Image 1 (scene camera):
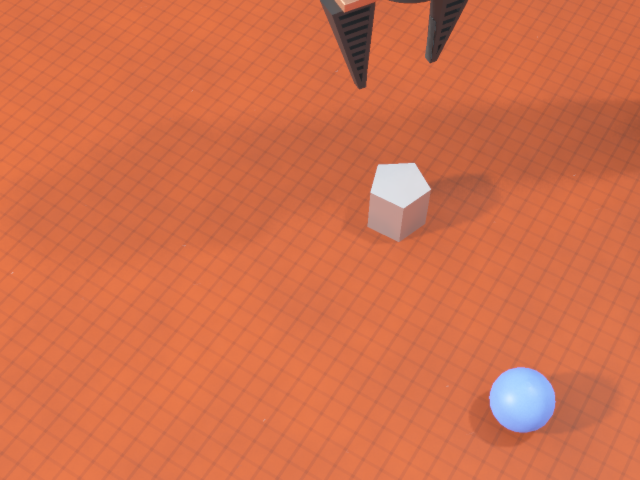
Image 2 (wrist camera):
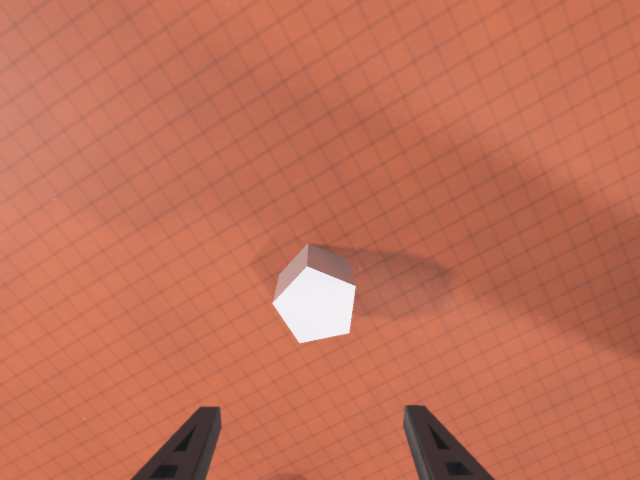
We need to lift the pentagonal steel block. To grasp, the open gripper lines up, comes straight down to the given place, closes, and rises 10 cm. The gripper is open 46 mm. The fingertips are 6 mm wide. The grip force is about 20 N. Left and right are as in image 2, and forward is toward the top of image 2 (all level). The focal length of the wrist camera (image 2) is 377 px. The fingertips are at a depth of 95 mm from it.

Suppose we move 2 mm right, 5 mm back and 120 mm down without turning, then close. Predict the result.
It's held firmly, and lifts cleanly.
